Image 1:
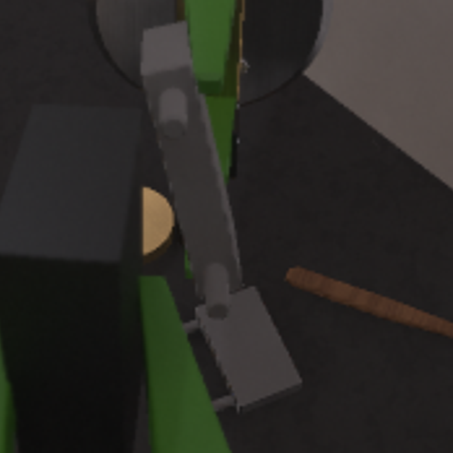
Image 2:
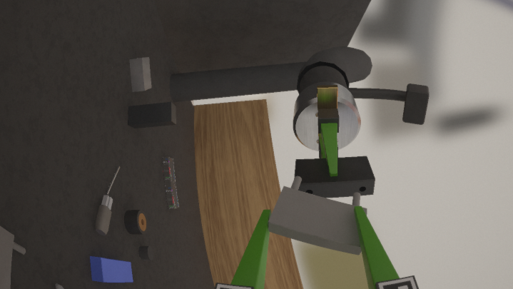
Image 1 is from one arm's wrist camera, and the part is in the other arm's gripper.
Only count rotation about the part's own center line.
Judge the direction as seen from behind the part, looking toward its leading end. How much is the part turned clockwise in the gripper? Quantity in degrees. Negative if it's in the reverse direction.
13

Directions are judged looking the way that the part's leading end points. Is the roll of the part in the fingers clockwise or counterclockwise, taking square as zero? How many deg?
13° clockwise

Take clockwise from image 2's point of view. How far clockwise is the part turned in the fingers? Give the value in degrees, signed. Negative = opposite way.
13

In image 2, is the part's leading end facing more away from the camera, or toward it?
Away
